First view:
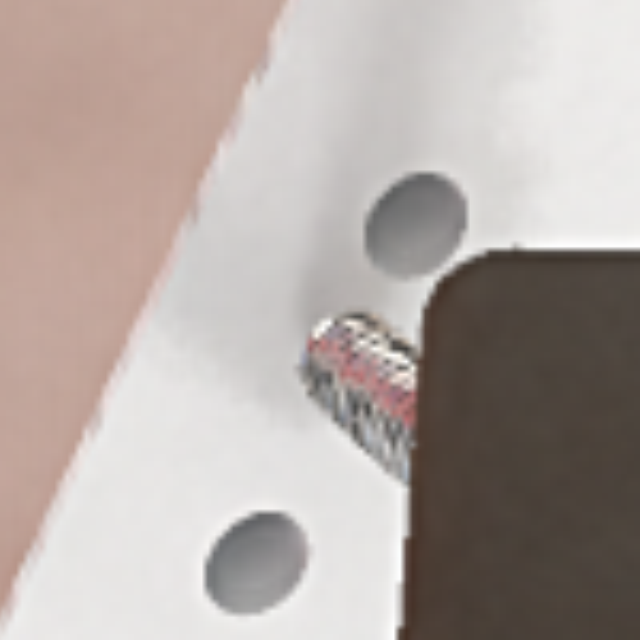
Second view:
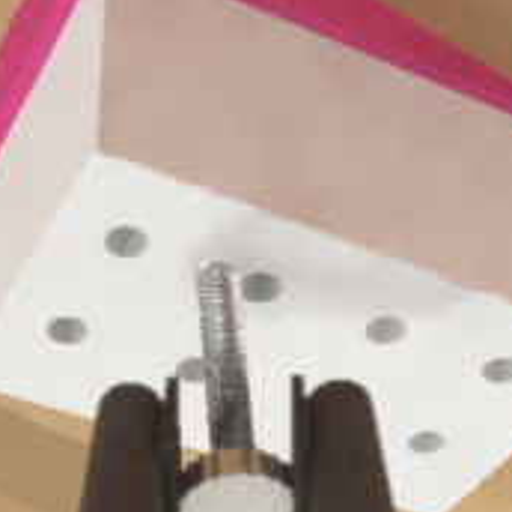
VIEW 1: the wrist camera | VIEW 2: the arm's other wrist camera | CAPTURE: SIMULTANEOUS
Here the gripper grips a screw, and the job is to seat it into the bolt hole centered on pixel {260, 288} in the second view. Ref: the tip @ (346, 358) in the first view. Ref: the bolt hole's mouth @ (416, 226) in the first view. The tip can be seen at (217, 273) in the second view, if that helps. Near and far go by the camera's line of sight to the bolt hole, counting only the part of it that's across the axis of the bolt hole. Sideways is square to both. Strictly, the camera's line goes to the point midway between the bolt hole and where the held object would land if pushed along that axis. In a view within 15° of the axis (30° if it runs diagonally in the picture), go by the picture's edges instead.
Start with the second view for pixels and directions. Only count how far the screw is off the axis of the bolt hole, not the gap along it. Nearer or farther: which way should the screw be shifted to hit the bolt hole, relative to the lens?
Farther

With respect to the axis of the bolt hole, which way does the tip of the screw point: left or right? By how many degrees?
3.4 deg left

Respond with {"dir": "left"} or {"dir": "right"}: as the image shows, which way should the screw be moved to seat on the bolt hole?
{"dir": "right"}

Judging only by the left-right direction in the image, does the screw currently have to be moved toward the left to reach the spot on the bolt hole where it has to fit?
No
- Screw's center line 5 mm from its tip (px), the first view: (386, 394)
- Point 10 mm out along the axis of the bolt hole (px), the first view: (501, 304)
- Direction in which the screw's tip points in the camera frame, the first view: [-0.45, -0.22, 0.87]
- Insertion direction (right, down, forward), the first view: [-0.45, -0.28, 0.85]
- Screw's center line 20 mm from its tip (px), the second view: (227, 389)
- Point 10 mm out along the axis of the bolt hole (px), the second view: (262, 343)
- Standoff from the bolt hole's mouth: 1.6 mm
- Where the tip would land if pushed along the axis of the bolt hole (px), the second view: (217, 264)
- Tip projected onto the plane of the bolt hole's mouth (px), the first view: (333, 345)
